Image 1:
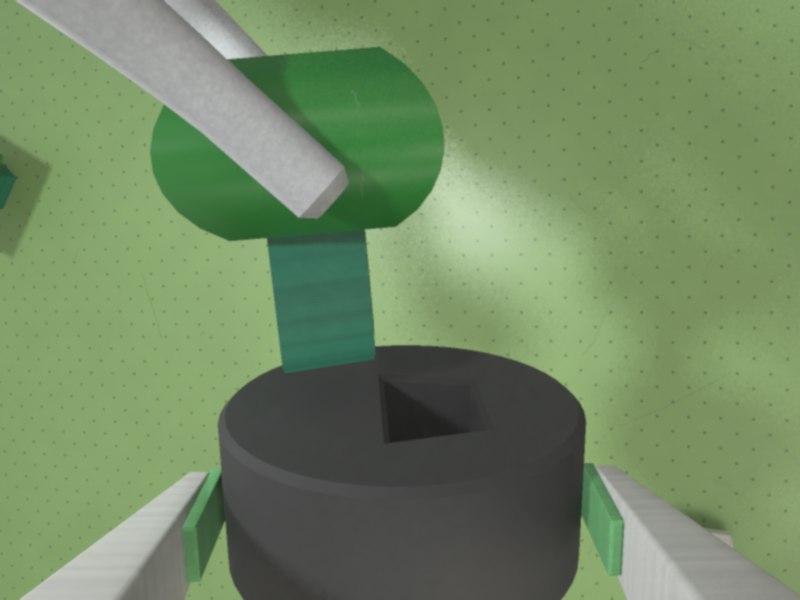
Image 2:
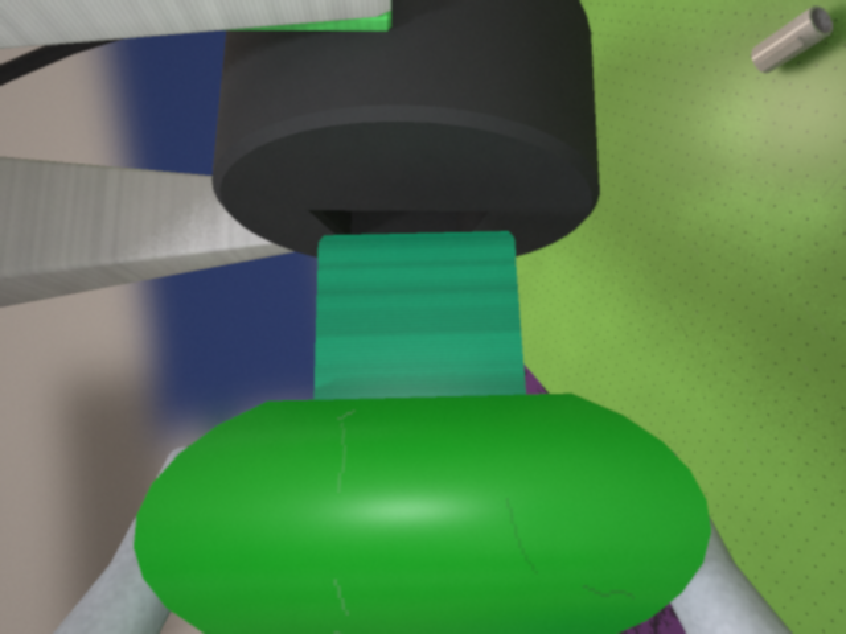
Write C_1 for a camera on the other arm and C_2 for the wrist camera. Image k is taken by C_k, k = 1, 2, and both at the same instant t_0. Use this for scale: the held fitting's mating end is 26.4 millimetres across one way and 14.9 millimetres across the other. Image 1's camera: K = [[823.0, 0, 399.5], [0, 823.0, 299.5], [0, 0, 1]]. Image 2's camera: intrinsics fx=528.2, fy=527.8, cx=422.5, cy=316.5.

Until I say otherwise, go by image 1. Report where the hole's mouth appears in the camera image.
(432, 403)
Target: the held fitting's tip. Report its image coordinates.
(332, 346)
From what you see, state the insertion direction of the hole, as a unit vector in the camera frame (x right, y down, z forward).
[0.01, 0.96, 0.27]
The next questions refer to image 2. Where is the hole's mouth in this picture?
(401, 229)
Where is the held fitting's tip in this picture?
(416, 253)
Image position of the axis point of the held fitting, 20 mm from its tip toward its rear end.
(420, 387)
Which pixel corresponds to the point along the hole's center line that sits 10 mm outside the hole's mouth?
(399, 282)
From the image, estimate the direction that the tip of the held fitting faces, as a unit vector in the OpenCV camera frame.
[-0.03, -0.97, 0.26]
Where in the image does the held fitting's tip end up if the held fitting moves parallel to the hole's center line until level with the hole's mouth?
(417, 190)
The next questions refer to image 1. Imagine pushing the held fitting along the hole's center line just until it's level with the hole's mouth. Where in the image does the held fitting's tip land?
(334, 399)
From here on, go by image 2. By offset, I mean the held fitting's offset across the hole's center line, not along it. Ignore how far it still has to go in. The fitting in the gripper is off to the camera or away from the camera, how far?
To the camera, 17 mm.
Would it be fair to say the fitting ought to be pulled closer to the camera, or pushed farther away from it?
pushed
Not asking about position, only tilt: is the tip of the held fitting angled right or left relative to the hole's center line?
left
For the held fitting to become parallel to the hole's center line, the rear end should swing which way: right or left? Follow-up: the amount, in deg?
2° left
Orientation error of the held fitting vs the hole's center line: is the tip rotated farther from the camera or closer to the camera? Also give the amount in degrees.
4° farther
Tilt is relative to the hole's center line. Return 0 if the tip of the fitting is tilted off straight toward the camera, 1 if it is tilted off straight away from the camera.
1
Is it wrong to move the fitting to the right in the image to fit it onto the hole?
Yes
